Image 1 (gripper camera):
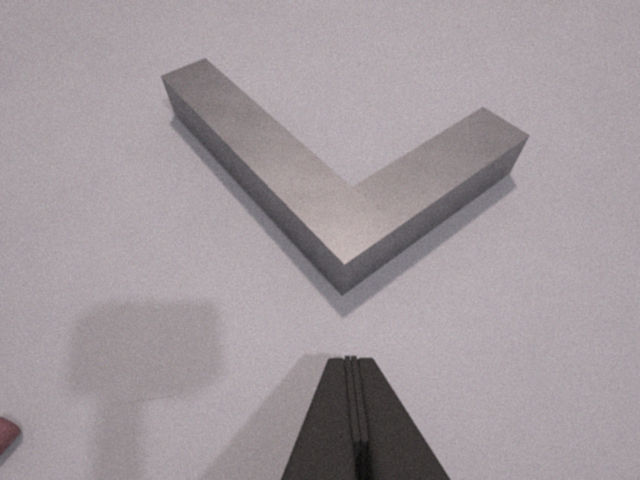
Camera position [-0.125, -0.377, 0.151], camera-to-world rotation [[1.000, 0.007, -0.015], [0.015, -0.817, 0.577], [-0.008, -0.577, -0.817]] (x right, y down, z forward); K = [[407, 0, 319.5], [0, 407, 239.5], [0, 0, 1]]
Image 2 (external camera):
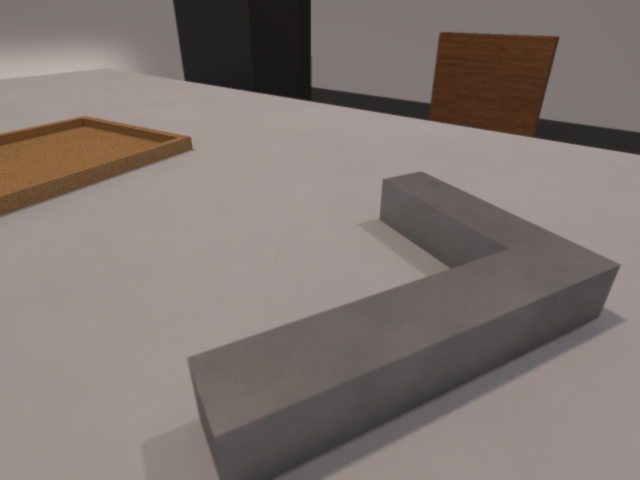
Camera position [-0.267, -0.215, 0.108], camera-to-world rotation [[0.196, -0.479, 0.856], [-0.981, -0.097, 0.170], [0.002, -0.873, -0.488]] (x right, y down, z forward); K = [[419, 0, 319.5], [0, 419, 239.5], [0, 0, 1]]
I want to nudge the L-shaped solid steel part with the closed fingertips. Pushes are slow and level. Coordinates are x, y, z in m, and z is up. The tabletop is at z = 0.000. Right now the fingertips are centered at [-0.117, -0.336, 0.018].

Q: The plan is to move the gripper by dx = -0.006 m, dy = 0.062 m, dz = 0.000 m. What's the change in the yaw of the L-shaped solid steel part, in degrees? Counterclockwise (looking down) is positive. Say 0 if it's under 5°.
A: 0
